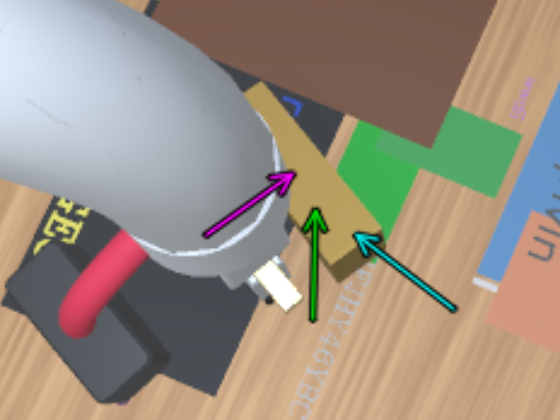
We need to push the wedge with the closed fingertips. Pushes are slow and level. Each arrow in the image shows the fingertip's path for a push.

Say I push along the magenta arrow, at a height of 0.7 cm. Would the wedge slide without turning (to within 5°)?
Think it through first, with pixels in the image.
The push goes from [206, 235] to [291, 174].
In the image, it goes mostly right.
The center of mass is at [315, 198]. Projected to the push's height, it's at [316, 202].
The push's line passes above the center of mass.
Pushing right, above the center of mass, turns it clockwise.
Answer: No.
